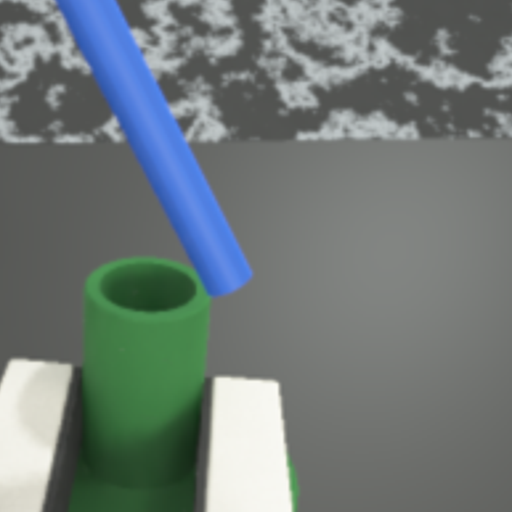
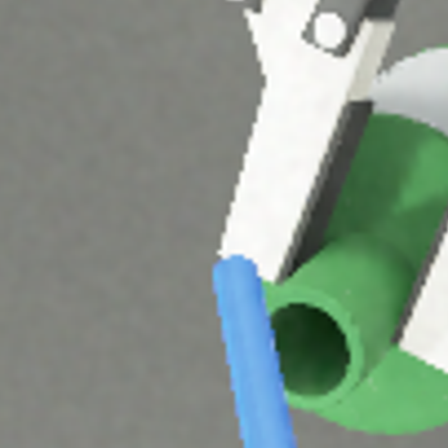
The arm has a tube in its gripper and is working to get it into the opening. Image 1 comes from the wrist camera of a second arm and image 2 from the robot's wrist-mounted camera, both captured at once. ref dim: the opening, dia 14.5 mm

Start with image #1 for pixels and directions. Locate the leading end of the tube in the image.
(229, 283)
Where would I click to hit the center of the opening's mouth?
(148, 286)
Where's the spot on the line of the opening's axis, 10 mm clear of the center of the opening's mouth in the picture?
(151, 226)
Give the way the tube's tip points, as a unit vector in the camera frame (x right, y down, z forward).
[0.44, 0.84, 0.30]
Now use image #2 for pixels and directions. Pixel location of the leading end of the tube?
(236, 275)
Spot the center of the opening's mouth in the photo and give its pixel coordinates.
(304, 350)
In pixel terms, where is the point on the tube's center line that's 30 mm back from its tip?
(261, 401)
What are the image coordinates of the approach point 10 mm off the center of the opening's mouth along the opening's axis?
(282, 372)
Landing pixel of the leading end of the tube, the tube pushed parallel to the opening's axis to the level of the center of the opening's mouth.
(252, 262)
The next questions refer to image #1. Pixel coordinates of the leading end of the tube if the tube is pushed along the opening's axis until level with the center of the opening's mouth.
(225, 324)
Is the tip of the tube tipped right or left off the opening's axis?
right
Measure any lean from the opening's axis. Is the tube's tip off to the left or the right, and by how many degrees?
The right, 30°
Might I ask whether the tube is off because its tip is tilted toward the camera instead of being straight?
Yes
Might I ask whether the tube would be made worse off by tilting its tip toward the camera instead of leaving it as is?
Yes
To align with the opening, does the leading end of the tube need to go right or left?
left
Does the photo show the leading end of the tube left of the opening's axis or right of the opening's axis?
right
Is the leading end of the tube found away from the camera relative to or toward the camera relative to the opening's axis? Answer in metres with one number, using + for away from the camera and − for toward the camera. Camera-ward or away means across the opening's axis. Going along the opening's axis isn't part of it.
-0.0090
